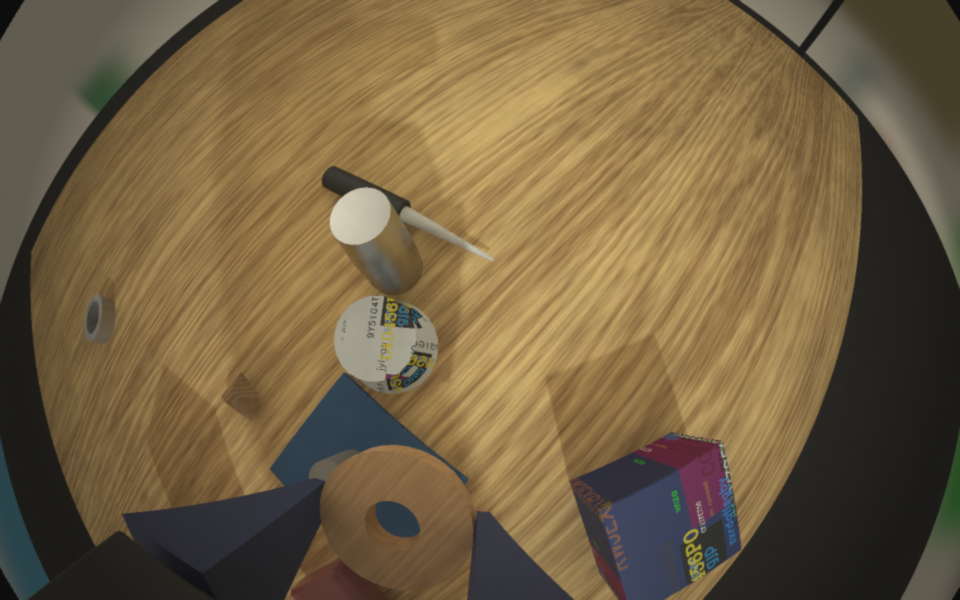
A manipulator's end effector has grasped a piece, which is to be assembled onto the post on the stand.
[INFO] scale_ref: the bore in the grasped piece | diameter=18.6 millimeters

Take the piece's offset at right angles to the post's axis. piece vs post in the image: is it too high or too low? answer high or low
low
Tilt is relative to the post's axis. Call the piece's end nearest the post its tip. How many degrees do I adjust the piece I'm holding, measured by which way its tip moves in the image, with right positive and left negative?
-2.6°
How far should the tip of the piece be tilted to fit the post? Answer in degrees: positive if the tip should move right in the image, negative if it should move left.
-2.6°
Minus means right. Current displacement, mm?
-33.2 mm
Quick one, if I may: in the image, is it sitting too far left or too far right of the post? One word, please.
right
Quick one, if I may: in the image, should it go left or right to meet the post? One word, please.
left
